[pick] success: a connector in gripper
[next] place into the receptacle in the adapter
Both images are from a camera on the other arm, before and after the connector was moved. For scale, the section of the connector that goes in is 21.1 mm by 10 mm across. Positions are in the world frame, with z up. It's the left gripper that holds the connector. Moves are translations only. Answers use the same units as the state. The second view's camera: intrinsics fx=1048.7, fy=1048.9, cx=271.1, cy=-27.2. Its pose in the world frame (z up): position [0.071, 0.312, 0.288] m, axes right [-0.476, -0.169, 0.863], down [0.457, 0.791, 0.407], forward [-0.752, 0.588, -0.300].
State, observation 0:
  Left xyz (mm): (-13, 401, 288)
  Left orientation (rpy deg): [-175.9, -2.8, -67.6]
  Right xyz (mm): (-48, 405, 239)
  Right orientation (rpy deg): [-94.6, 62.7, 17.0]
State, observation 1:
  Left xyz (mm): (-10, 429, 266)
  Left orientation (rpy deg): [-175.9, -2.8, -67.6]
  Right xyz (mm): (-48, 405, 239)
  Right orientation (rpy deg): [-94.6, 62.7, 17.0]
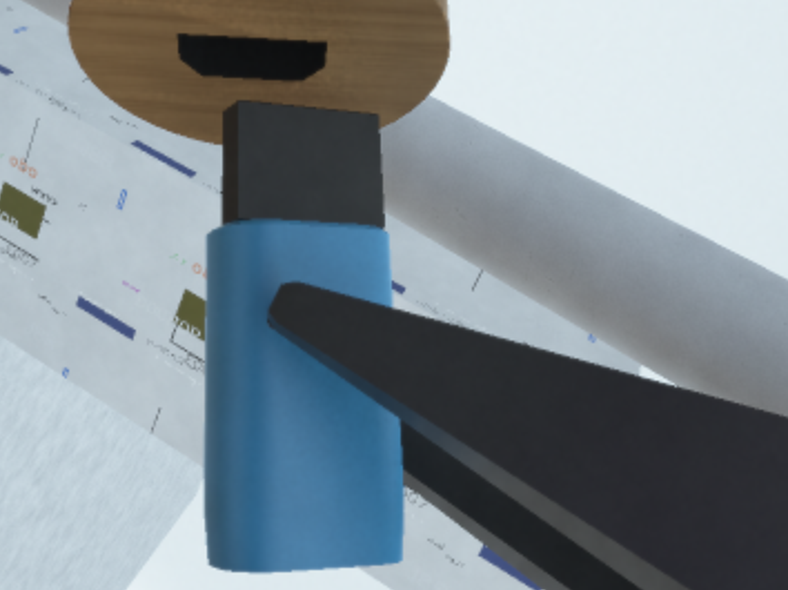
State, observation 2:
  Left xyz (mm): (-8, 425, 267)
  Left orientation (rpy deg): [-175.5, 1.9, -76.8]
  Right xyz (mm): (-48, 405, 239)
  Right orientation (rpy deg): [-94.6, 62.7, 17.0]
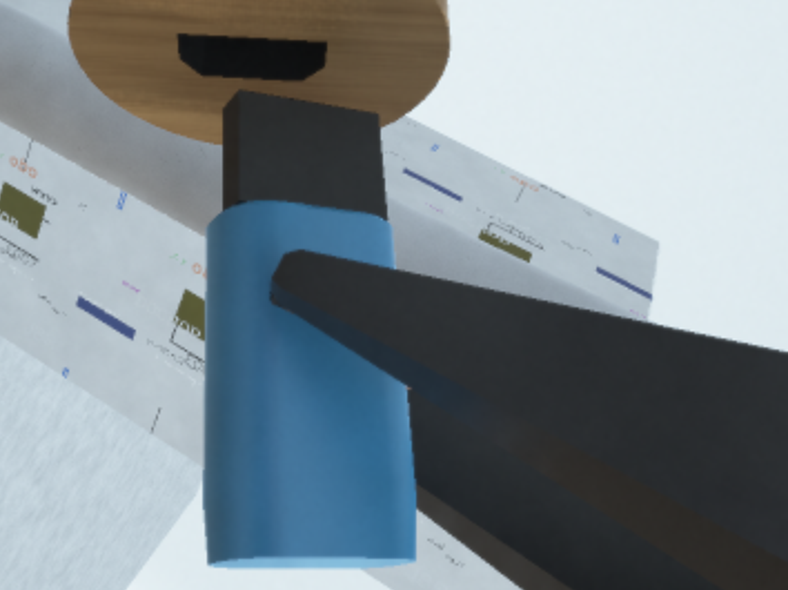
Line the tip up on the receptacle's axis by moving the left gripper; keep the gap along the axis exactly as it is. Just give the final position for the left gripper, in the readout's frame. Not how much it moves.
(-5, 425, 261)
